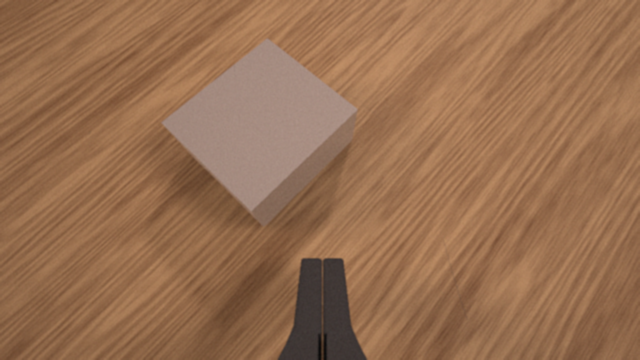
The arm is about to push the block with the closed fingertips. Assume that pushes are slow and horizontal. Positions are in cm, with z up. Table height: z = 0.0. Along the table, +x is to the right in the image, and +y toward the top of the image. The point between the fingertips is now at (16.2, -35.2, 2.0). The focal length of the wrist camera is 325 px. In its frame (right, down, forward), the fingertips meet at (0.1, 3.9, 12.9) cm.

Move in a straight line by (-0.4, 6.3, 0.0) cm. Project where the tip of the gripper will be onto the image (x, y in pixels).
(314, 138)

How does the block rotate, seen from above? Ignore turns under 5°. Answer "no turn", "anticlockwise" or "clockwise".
anticlockwise

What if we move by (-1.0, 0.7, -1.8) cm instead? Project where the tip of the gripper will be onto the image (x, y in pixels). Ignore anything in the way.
(299, 264)

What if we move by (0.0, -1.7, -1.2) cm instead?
(322, 322)

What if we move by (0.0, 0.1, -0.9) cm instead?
(322, 278)

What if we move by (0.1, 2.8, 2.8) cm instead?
(324, 190)

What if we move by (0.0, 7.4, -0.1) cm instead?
(321, 117)

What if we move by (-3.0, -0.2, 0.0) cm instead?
(245, 284)
